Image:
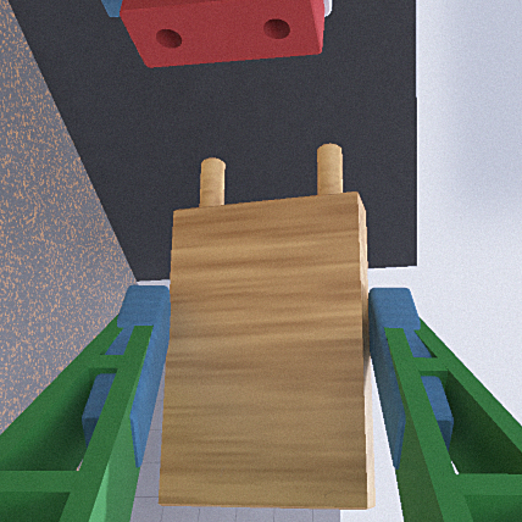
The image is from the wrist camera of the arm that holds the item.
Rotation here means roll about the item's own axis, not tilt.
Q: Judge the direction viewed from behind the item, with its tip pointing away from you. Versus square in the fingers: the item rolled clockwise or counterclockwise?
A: Counterclockwise

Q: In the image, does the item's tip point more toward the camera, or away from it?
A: Away

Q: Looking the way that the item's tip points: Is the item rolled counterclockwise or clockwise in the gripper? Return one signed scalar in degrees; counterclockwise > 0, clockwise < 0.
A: +16

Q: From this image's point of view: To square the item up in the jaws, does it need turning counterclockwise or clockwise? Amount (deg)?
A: 16° clockwise
